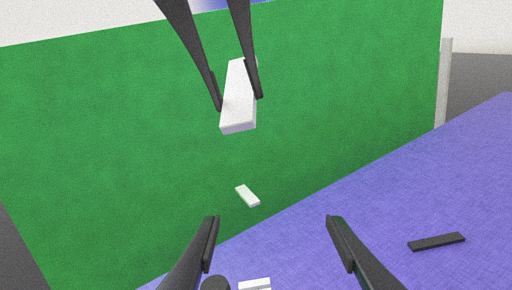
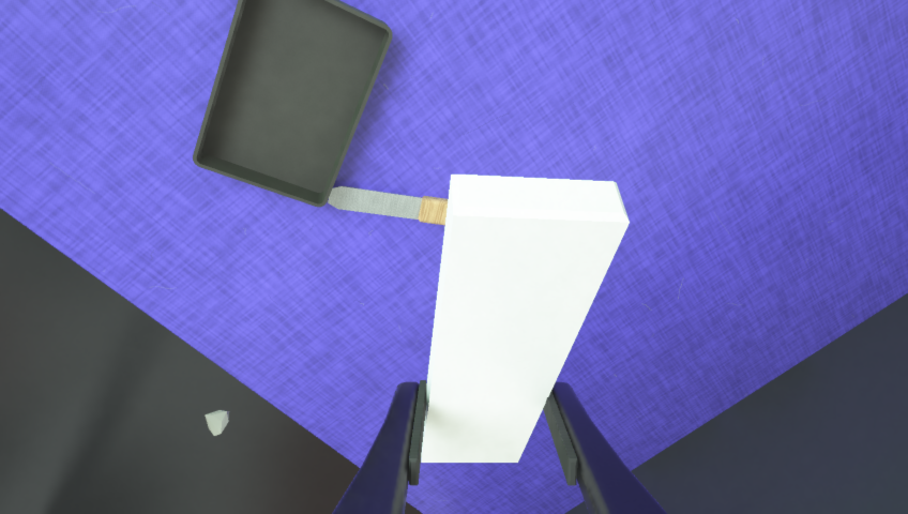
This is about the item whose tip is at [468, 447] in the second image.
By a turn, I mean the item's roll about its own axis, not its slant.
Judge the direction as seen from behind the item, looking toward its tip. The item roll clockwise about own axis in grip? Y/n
No
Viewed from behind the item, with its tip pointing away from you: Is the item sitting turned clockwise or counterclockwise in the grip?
Counterclockwise
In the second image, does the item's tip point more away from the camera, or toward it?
Away
